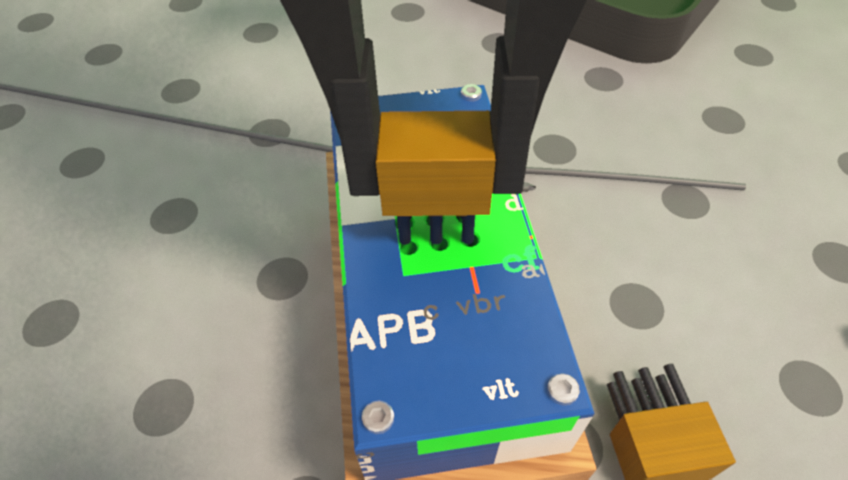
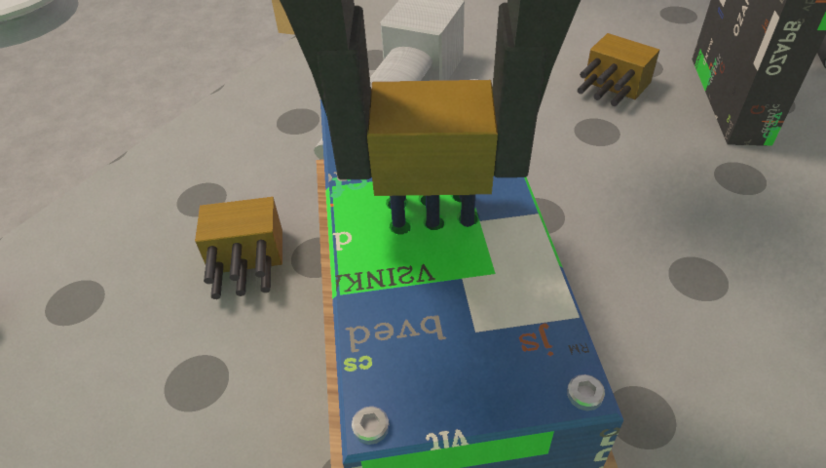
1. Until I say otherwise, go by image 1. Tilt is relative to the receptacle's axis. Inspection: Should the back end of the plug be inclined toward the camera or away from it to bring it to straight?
The back end should be inclined 3° toward the camera.

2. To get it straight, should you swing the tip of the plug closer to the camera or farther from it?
farther

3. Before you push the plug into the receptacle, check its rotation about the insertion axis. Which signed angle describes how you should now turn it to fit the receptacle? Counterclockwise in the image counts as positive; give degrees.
+9°

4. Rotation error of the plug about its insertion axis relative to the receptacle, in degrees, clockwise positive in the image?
+9
